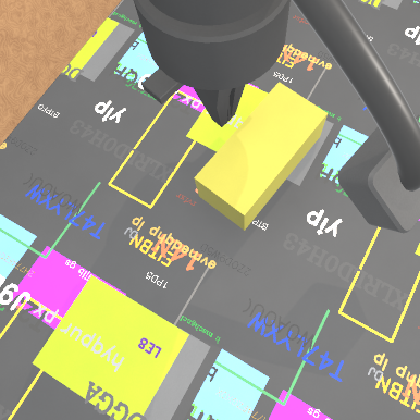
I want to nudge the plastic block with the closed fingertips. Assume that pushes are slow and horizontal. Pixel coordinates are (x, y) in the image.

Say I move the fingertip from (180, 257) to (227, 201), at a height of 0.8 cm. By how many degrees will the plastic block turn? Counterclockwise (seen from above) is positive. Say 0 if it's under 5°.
0
